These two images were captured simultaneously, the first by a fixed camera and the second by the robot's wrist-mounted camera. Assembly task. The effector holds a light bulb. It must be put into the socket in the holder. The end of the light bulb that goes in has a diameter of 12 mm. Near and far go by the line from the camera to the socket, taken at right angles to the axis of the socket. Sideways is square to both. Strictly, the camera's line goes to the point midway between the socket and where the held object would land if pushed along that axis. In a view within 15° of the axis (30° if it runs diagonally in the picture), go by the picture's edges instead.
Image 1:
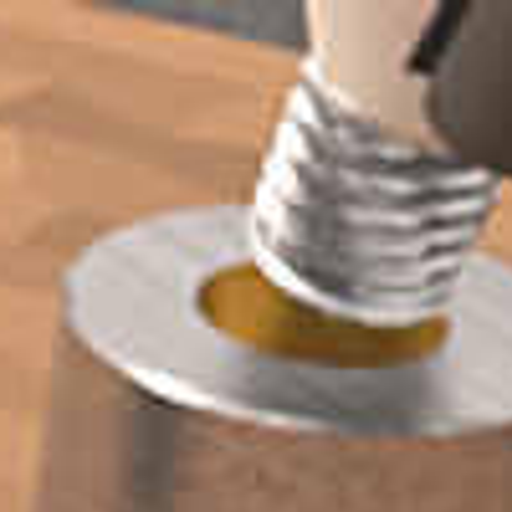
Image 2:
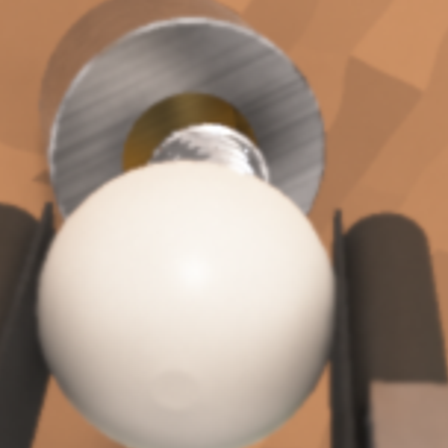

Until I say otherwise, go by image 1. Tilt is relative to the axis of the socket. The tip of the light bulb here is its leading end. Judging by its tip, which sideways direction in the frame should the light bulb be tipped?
Right

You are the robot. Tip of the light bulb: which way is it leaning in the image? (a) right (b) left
b

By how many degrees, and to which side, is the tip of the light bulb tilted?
11° to the left

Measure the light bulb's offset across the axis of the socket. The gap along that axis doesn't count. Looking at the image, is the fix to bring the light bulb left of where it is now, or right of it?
The fix is to bring it left.

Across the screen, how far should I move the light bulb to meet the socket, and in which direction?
1 mm to the left

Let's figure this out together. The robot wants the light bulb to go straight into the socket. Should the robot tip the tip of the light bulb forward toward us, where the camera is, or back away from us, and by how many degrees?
Forward toward us, 11 degrees.

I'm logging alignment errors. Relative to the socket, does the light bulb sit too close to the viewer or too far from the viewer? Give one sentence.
It sits too far from the viewer.
